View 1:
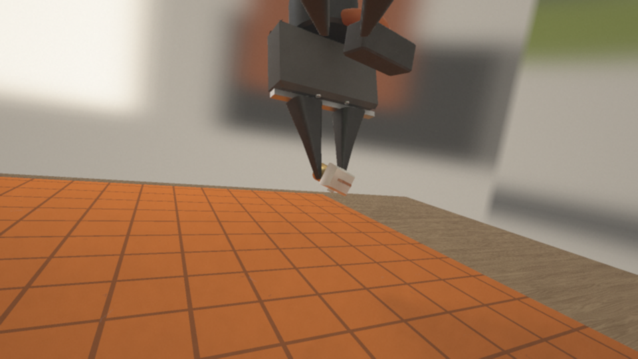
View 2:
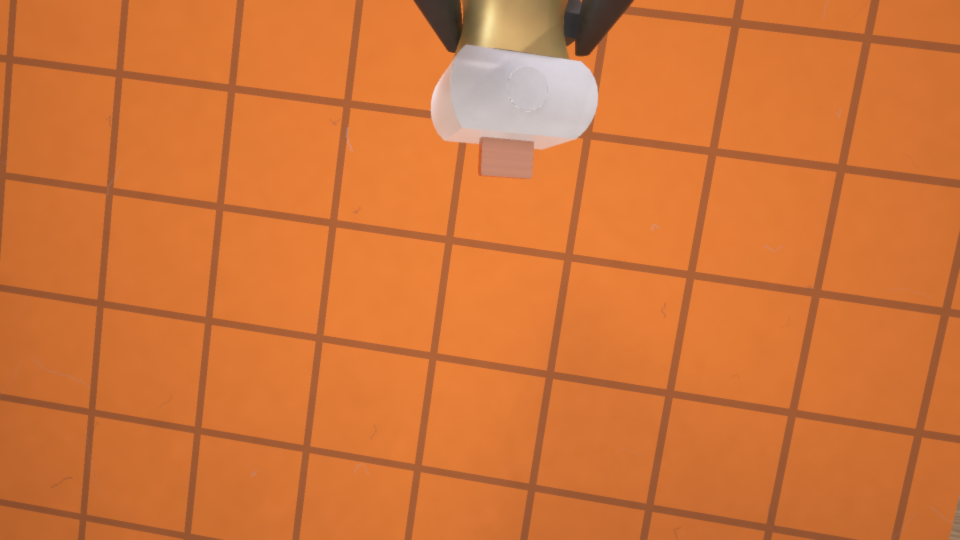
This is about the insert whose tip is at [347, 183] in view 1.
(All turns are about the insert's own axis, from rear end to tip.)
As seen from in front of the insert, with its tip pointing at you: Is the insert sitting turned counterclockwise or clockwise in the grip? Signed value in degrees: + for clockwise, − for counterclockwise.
+19

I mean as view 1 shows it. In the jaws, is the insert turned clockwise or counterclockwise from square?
Clockwise

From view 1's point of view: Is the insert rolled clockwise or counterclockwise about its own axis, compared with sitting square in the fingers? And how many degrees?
19° clockwise
